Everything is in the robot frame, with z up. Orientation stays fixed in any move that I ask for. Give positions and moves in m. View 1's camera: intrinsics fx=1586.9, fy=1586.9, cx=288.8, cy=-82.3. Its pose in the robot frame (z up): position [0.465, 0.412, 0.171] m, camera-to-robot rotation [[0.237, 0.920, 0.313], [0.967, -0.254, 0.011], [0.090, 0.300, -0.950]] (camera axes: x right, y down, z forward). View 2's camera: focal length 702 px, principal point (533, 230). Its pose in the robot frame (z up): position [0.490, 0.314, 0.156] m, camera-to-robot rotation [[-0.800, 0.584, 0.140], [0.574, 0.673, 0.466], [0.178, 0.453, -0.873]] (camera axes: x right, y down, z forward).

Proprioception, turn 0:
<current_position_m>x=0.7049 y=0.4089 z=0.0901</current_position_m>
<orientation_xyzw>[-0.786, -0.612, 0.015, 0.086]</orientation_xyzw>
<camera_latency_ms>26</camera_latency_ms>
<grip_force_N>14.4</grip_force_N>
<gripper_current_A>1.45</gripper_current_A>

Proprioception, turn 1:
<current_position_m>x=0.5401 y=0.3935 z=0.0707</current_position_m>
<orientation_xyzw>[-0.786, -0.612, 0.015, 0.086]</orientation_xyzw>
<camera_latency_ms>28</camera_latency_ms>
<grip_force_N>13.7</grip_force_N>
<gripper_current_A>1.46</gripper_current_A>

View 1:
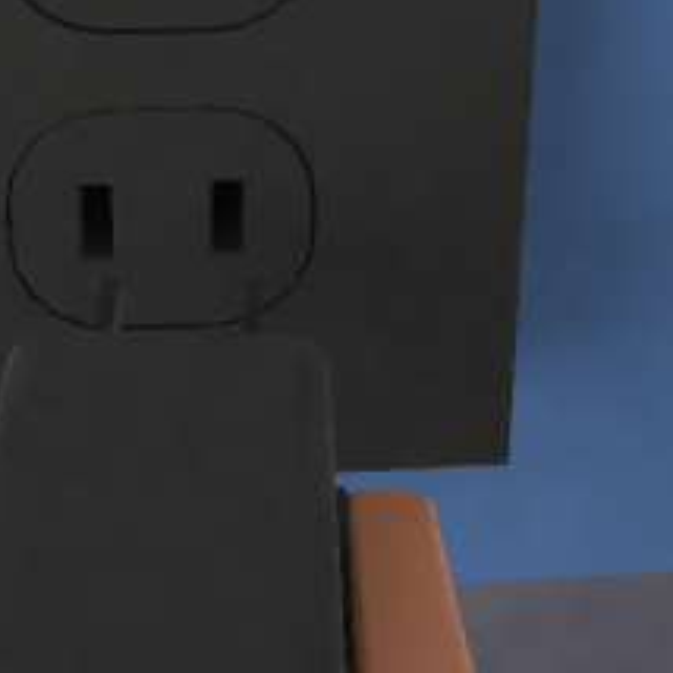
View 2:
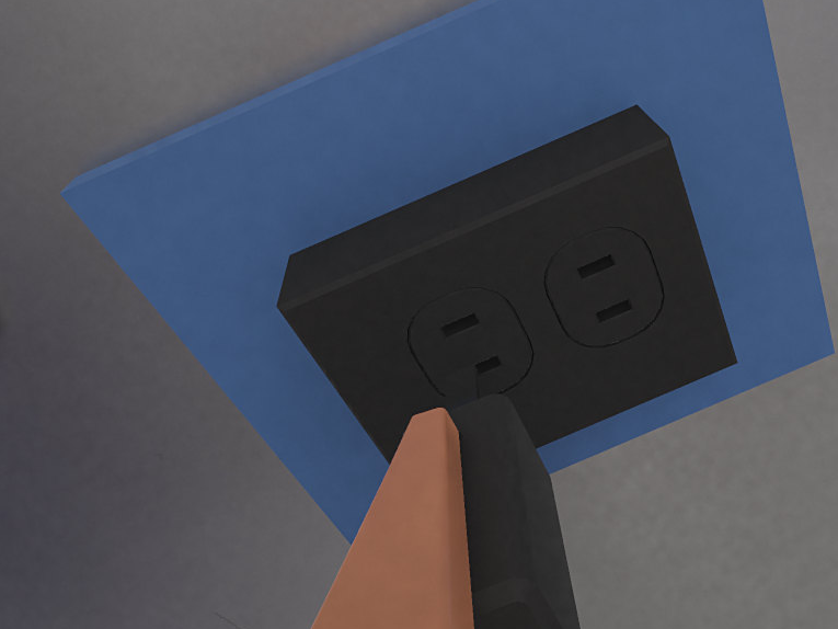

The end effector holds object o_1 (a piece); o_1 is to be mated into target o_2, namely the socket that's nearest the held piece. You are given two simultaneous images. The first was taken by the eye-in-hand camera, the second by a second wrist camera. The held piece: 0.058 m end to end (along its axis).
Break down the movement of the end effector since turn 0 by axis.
x=-0.1648 y=-0.0154 z=-0.0194
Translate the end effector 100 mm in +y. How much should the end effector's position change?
x=0.0000 y=0.1000 z=0.0000
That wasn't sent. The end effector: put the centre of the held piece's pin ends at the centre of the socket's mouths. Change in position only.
x=-0.0020 y=-0.0012 z=-0.0130
